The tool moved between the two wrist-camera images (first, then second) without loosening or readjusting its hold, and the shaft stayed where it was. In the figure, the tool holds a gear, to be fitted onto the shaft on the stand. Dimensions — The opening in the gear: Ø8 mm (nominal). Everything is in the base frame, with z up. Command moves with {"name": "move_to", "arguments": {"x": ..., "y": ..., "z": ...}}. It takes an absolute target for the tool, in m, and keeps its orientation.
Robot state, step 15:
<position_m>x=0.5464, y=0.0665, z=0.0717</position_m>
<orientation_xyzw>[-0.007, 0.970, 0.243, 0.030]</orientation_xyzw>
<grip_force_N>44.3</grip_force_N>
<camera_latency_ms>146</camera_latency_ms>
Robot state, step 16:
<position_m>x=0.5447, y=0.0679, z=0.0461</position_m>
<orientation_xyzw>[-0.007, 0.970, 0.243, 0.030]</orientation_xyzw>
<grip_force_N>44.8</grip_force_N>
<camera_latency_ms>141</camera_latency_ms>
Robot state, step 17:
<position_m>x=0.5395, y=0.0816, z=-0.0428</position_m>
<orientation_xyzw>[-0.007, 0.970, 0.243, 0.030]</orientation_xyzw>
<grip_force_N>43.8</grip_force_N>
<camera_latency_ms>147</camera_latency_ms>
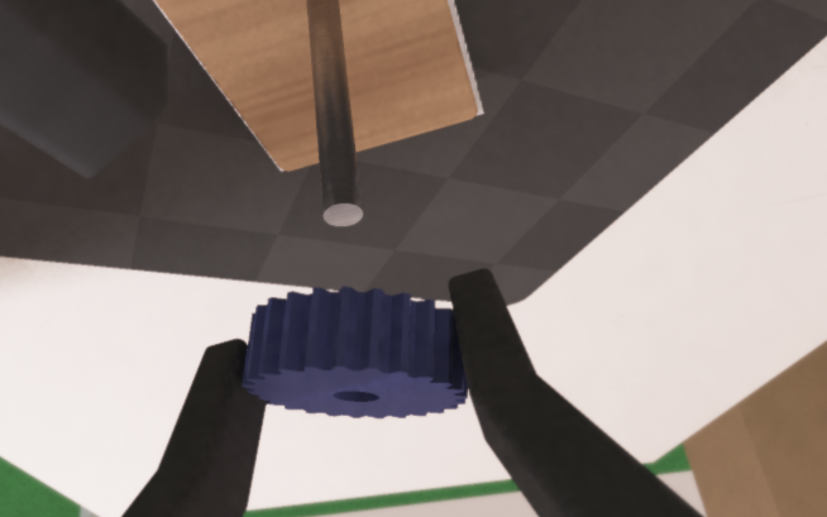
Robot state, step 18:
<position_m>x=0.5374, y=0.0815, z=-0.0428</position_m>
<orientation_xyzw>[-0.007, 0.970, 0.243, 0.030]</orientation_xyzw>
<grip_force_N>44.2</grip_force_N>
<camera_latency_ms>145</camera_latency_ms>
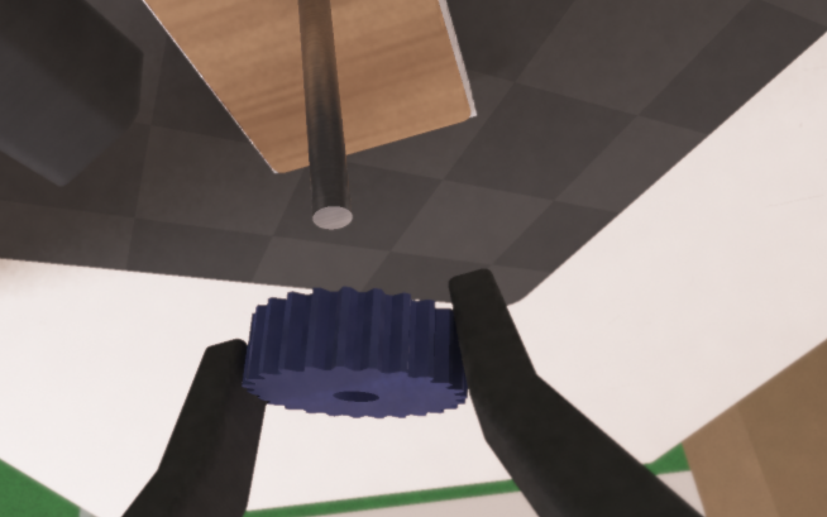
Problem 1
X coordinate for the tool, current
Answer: 0.5374
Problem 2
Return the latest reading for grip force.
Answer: 44.2 N
